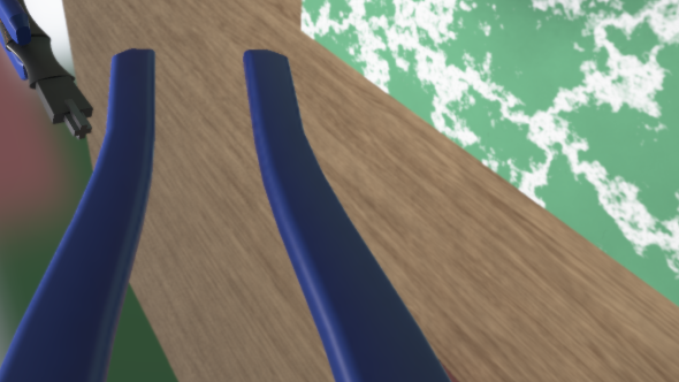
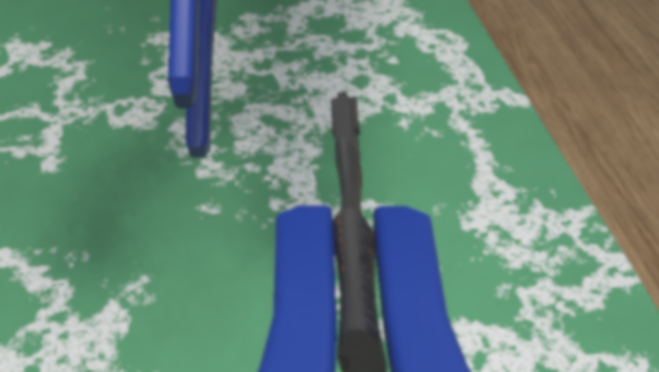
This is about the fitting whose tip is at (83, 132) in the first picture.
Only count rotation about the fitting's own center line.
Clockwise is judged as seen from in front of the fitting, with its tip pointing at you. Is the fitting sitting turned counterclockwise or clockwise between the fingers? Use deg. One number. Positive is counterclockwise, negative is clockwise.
-14

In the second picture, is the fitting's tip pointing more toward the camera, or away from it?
Away

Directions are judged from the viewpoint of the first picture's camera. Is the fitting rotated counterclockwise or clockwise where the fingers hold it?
Clockwise

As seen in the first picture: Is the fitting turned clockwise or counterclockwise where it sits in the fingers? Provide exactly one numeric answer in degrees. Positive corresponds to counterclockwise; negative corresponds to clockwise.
-14

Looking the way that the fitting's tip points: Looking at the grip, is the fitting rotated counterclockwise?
Yes
